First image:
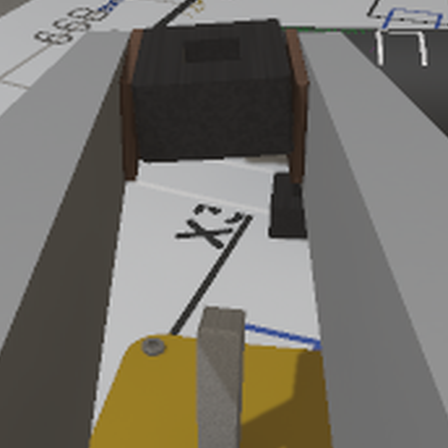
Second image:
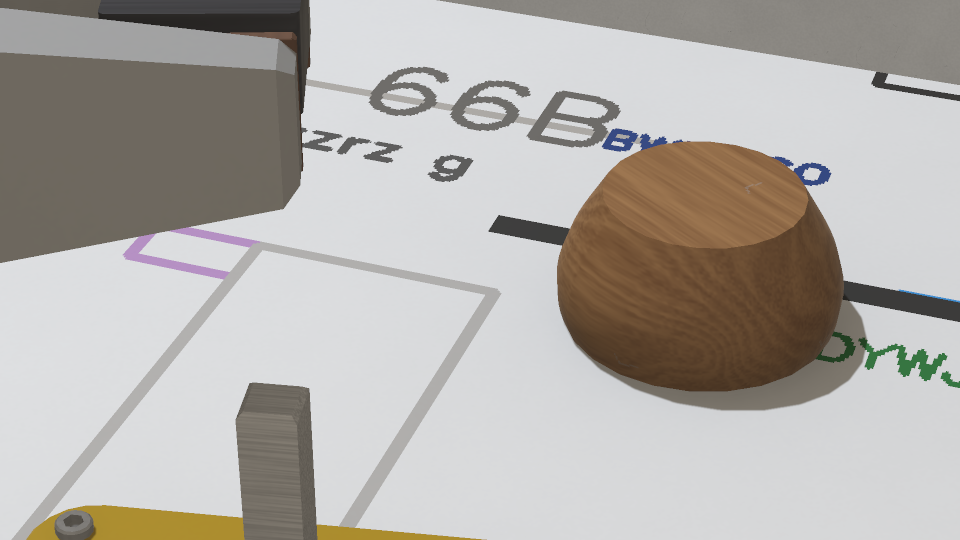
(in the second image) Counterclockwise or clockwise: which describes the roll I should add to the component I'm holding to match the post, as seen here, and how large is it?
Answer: Clockwise, 9.7°.
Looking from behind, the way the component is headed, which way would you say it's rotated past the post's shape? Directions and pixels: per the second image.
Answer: Counterclockwise.
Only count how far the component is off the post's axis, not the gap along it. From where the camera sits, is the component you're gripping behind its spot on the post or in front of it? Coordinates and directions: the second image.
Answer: Behind
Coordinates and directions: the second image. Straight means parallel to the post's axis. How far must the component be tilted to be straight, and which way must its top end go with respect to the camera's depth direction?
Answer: 4.5 degrees, top end toward the camera
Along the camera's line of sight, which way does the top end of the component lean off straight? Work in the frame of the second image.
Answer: Away from the camera
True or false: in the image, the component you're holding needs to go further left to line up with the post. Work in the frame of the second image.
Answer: False
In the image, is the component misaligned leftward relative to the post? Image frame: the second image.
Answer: Yes
